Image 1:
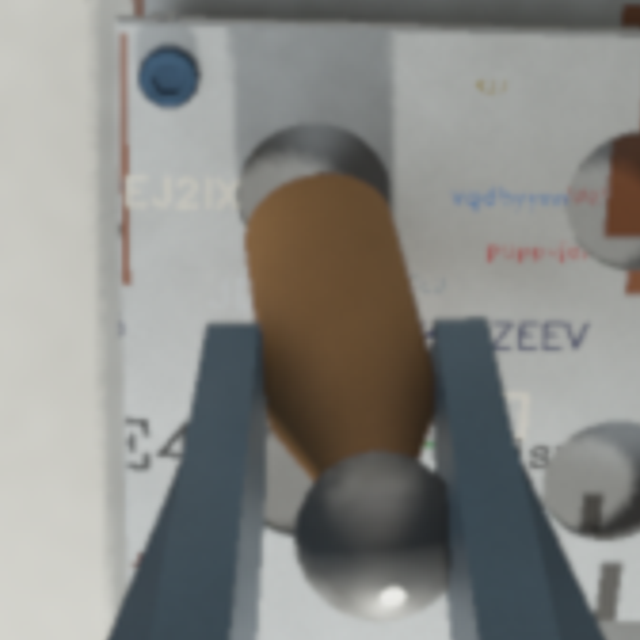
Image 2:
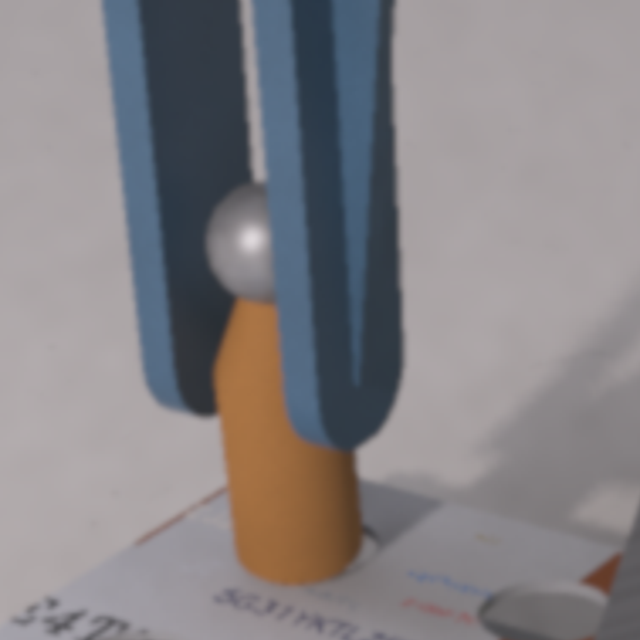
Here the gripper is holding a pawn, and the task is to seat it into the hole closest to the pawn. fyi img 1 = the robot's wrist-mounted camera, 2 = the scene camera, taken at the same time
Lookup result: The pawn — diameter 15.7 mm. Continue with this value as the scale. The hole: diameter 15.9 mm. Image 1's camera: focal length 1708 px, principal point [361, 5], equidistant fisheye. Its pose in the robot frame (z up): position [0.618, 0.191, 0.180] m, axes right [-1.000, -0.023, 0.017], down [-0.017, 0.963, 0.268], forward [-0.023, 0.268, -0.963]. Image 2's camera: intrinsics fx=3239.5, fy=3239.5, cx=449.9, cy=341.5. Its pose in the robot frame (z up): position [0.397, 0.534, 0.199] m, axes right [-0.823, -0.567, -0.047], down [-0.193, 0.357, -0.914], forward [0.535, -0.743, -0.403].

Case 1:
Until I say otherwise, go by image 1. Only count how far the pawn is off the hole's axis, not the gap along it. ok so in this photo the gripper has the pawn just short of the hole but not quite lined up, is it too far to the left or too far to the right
too far to the right

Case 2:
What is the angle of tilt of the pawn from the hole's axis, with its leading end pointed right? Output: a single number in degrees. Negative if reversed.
-7

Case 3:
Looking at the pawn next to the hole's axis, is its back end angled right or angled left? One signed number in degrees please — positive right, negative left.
7

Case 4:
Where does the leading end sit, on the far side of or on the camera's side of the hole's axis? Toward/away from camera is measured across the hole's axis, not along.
far side

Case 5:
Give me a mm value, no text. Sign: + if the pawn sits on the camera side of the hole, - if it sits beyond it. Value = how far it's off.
-3.7

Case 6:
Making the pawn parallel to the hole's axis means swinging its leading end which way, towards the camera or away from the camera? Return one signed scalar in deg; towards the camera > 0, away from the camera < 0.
-10

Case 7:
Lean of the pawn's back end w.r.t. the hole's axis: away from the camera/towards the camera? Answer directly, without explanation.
away
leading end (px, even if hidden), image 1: [319, 235]
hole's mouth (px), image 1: [314, 195]
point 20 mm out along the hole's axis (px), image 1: [312, 276]
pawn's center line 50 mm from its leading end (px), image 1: [389, 581]
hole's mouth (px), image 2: [314, 545]
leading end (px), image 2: [299, 546]
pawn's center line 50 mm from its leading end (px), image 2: [264, 204]
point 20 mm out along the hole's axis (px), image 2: [303, 397]
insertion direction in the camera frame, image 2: [0.05, 0.91, 0.40]
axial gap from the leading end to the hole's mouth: 1.7 mm
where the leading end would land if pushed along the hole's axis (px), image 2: [300, 558]
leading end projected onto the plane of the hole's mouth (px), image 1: [319, 229]

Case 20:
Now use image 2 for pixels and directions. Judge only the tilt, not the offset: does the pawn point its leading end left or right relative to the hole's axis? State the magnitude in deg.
right, 1 degree
